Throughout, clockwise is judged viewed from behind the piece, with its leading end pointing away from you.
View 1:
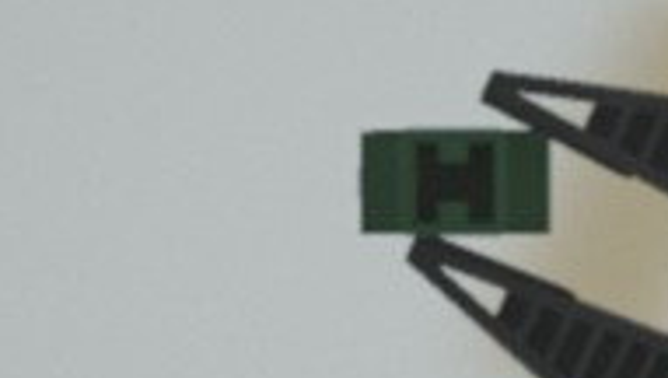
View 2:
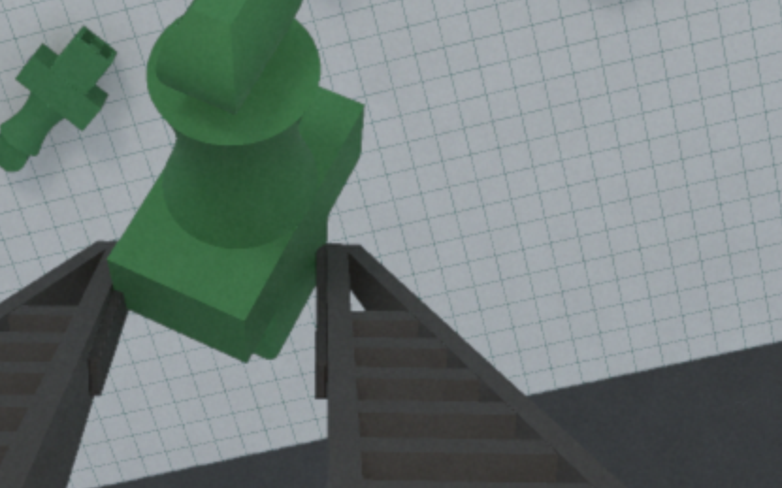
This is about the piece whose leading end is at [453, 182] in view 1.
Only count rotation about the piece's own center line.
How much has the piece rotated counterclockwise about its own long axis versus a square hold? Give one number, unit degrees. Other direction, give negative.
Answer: -25.0
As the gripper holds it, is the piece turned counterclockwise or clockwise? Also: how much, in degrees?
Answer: Clockwise, 25.0°
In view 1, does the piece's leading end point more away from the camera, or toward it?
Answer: Toward
